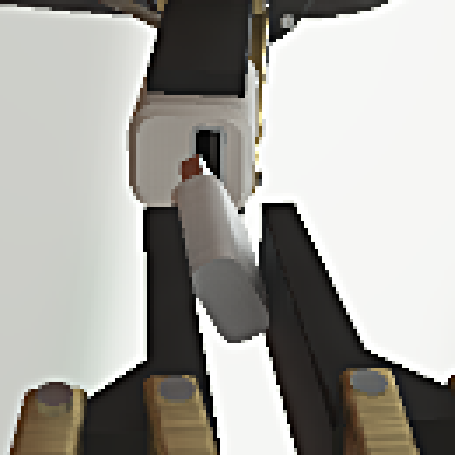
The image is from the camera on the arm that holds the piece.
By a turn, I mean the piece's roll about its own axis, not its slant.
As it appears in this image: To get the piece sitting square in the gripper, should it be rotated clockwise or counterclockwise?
Clockwise
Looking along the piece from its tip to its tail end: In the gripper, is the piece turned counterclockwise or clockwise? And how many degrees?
Clockwise, 27.6 deg
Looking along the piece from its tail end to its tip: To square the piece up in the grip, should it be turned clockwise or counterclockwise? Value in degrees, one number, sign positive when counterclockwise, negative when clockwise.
-27.6
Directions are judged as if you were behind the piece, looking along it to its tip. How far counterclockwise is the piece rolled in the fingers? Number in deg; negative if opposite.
27.6
